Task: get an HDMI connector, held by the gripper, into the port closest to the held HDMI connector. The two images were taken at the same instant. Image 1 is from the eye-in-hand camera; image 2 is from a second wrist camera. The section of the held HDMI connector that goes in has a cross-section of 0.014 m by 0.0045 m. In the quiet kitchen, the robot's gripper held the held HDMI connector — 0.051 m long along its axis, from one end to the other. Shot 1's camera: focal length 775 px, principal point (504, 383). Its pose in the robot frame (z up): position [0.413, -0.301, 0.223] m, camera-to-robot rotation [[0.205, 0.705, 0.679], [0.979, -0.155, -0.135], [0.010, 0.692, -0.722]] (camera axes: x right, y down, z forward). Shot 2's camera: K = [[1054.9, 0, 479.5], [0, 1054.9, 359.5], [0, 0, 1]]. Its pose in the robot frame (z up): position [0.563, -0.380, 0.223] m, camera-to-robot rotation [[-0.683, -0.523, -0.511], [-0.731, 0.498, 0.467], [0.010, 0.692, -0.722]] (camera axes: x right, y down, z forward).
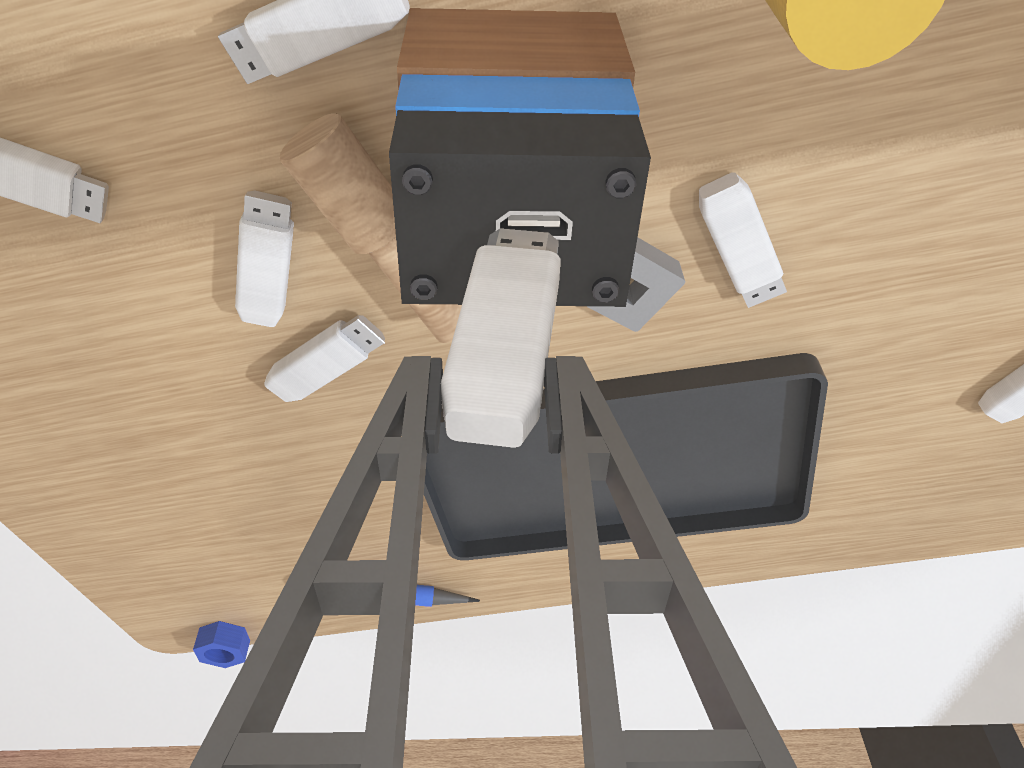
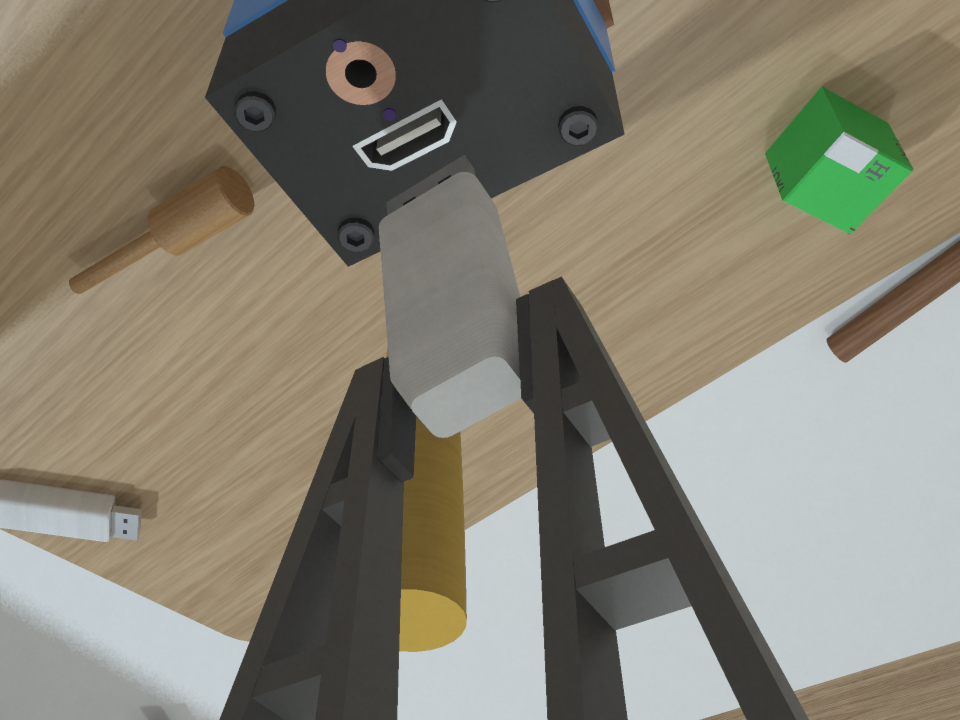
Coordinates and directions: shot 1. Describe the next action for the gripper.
Swing the HDMI connector's back end 9° right and 2° towards the camera, pivoting on its leading end. Move the HDMI connector 2.2 mm right and 3.9 mm away from the camera. Then slide it straight in.
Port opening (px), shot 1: (534, 225)
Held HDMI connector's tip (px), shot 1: (524, 239)
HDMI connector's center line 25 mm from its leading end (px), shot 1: (506, 321)
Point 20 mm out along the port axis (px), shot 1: (537, 280)
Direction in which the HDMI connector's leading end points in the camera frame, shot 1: [0.14, -0.72, 0.68]
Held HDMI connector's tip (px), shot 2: (432, 189)
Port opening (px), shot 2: (408, 139)
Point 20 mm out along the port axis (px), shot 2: (402, 215)
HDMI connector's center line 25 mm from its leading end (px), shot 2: (447, 277)
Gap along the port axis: 10.9 mm
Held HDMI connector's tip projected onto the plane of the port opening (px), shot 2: (434, 149)
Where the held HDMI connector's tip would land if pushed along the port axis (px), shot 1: (522, 210)
